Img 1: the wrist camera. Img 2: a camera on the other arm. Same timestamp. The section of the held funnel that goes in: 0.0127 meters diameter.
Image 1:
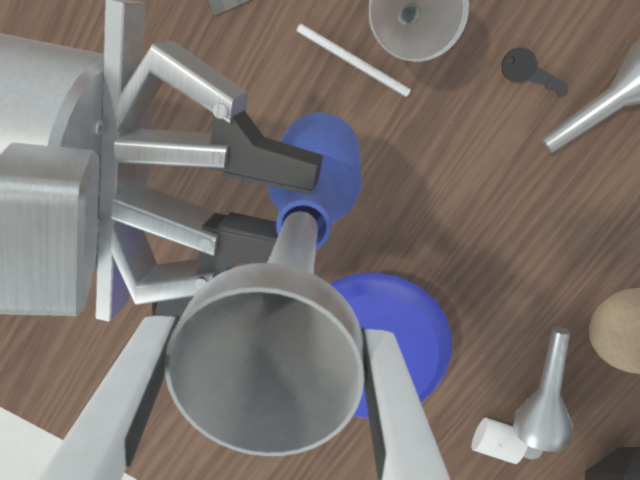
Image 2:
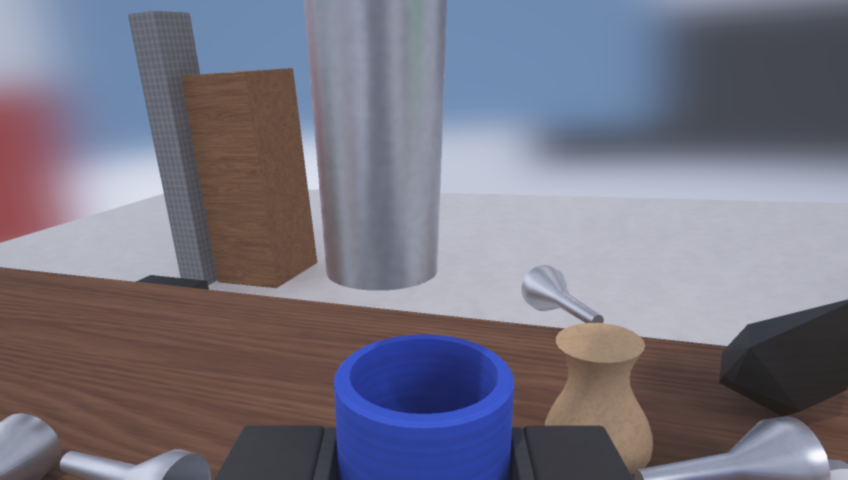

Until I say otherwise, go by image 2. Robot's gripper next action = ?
Move the held funnel 3.9 mm to the right. Then push it straight in.
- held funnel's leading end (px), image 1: (300, 227)
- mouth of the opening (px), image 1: (303, 227)
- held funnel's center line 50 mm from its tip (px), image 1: (280, 309)
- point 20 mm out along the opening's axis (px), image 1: (298, 252)
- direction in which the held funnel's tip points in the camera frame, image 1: [0.06, -0.37, 0.93]
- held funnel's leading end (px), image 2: (382, 269)
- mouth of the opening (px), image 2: (423, 371)
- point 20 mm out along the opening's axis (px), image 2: (423, 170)
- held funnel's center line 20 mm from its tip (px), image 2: (376, 40)
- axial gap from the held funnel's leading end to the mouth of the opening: 10.9 mm
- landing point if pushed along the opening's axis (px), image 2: (384, 375)
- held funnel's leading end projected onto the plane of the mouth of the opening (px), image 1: (303, 215)
